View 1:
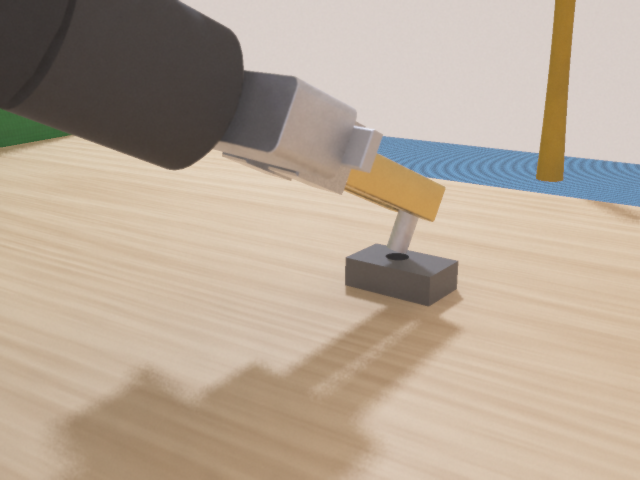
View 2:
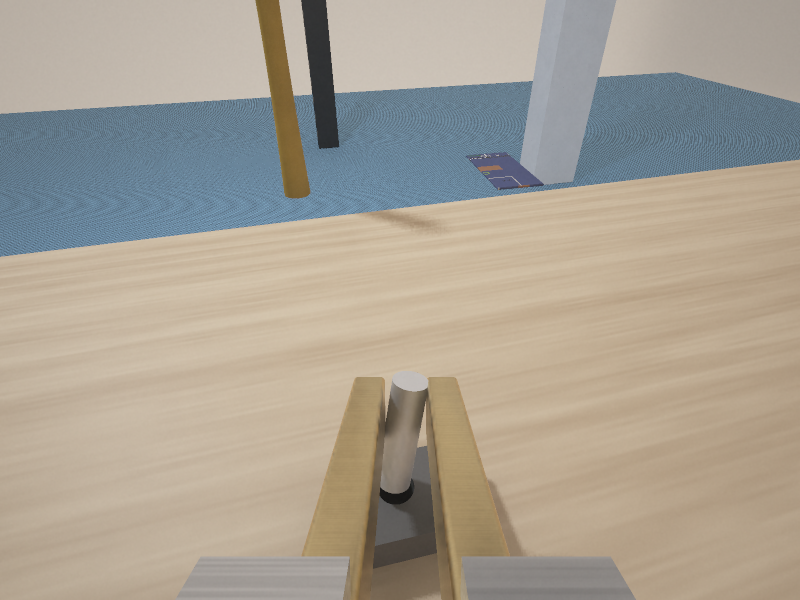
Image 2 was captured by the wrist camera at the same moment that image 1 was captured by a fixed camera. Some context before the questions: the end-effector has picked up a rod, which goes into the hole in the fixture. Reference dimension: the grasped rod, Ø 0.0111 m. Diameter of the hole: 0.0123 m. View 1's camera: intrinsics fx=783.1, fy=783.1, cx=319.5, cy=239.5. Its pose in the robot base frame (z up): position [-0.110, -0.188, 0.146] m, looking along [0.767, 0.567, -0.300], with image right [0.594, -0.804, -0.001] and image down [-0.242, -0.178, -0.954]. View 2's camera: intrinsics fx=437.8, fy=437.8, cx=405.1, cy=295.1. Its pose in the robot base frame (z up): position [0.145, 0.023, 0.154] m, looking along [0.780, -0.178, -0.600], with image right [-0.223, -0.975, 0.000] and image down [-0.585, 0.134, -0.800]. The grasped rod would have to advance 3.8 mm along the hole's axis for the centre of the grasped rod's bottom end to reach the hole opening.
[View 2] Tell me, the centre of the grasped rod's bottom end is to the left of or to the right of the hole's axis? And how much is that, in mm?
0.7 mm left

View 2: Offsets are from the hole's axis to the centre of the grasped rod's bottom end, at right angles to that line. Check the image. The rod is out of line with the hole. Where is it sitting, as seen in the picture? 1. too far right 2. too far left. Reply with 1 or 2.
2

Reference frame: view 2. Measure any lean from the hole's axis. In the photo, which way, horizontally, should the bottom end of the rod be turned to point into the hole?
Right

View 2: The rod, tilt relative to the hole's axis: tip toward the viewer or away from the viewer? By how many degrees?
15° toward
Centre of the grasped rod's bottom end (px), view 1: (396, 249)
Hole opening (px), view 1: (397, 256)
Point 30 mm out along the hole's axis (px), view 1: (399, 200)
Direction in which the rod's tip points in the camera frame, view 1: [-0.30, 0.93, 0.22]
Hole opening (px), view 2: (395, 486)
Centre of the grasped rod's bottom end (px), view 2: (393, 480)
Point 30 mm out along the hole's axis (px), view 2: (394, 431)
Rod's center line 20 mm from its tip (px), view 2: (402, 430)
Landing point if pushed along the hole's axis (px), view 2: (393, 486)
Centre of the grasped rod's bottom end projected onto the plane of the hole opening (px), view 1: (396, 256)

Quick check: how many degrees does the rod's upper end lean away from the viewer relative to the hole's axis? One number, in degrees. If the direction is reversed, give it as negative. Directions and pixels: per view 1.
+6

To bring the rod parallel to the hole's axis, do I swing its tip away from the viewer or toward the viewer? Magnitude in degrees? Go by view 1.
6° away

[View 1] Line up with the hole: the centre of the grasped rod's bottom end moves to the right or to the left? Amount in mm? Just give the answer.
0.5 mm right
